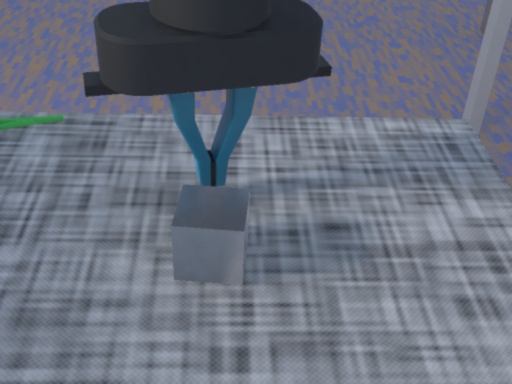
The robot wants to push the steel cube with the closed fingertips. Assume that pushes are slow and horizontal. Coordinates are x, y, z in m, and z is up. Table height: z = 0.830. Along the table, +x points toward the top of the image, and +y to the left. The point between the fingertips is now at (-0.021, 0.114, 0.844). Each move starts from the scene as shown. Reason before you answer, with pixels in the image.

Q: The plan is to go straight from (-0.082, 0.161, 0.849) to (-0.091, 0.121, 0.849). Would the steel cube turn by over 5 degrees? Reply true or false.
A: Center of mass: (212, 233)
Path: (108, 237) to (188, 251)
Looking along the push, its line passes 0.018 m right of the center of mass.
Pushing on the right turns it counterclockwise.
Answer: true

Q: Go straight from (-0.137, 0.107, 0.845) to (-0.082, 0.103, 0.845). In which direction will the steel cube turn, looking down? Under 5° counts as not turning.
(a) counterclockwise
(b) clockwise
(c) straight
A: Center of mass: (212, 233)
Path: (213, 331) to (227, 248)
Looking along the push, its line passes 0.008 m right of the center of mass.
Pushing on the right turns it counterclockwise.
Answer: a

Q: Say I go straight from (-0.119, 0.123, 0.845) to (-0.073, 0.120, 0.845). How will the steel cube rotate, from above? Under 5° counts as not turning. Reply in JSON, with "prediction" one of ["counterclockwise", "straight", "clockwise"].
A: Center of mass: (212, 233)
Path: (179, 299) to (194, 235)
Looking along the push, its line passes 0.009 m left of the center of mass.
Pushing on the left turns it clockwise.
Answer: {"prediction": "clockwise"}

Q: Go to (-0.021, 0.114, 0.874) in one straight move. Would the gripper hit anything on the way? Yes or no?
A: Path of the gripper's tip: (210, 179) to (210, 134)
Height above the table: 0.014 m to 0.044 m
Nothing is in the way.
Answer: No

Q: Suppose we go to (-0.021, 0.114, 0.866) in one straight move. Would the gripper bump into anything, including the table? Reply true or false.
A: Path of the gripper's tip: (210, 179) to (210, 146)
Height above the table: 0.014 m to 0.036 m
Nothing is in the way.
Answer: false

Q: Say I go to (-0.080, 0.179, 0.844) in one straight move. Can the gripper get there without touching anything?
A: Path of the gripper's tip: (210, 179) to (75, 242)
Height above the table: 0.014 m to 0.014 m
Nothing is in the way.
Answer: Yes.
